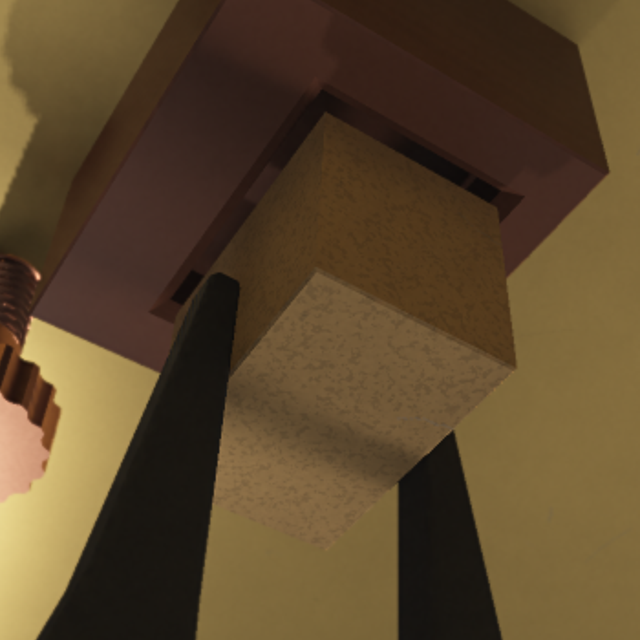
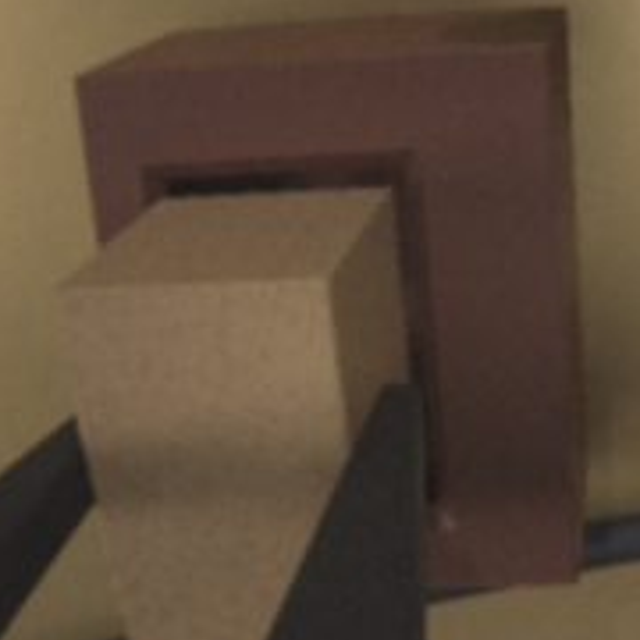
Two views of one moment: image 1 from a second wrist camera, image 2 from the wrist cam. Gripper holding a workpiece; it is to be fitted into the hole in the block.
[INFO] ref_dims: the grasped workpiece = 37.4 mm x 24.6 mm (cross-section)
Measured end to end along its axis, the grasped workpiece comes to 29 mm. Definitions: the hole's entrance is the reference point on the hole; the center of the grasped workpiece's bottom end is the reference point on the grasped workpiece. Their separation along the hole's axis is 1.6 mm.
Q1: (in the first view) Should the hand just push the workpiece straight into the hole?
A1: Yes. It's lined up and straight, so push it straight in.
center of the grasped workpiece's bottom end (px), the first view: x=329, y=262
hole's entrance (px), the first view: x=327, y=257
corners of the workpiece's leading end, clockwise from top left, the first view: x=325, y=110, x=497, y=206, x=333, y=386, x=176, y=313
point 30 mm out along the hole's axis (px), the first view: x=318, y=429
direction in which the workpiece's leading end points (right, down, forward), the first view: [0.03, -0.67, 0.74]
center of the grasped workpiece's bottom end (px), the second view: x=295, y=362
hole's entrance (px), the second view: x=298, y=352
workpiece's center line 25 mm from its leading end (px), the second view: x=229, y=470
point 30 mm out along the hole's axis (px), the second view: x=217, y=482
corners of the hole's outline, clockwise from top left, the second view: x=159, y=182, x=402, y=169, x=435, y=511, x=213, y=512
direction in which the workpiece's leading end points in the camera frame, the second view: [0.02, -0.38, 0.93]
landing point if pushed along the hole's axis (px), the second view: x=299, y=357
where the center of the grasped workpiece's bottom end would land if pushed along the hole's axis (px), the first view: x=330, y=254
